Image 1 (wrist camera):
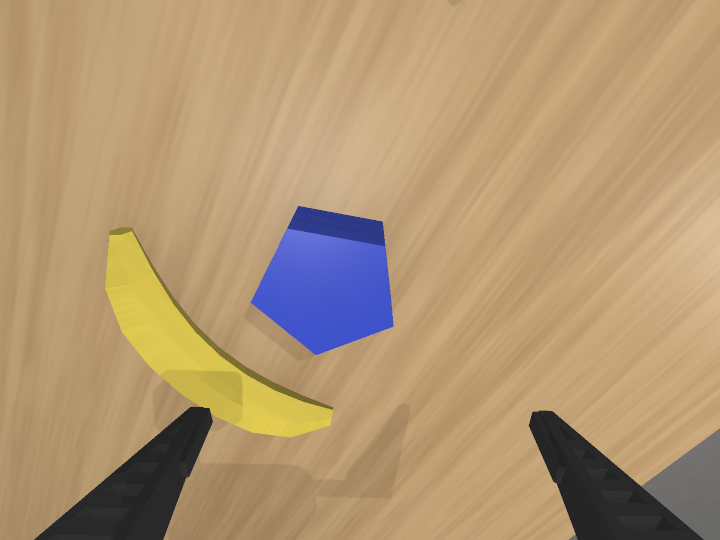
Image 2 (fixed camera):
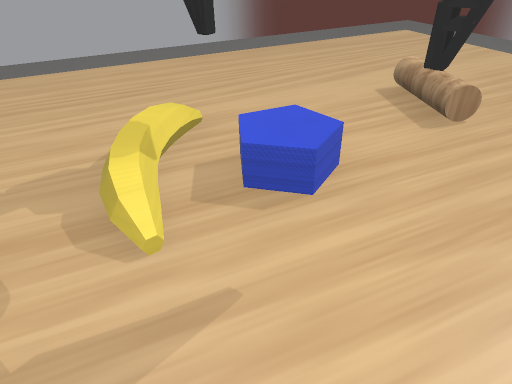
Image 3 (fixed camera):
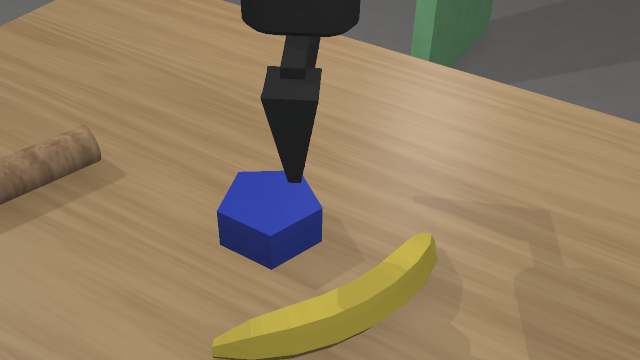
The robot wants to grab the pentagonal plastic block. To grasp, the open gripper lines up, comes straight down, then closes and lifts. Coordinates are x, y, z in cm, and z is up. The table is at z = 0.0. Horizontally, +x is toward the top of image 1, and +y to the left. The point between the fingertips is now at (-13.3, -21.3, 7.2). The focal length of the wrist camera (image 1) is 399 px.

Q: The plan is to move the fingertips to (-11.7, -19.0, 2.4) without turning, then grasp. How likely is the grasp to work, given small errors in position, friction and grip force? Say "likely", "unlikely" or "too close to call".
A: too close to call

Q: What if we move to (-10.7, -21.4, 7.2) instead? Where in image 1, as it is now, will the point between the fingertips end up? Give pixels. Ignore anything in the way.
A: (375, 351)

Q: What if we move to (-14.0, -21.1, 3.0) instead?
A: (365, 352)
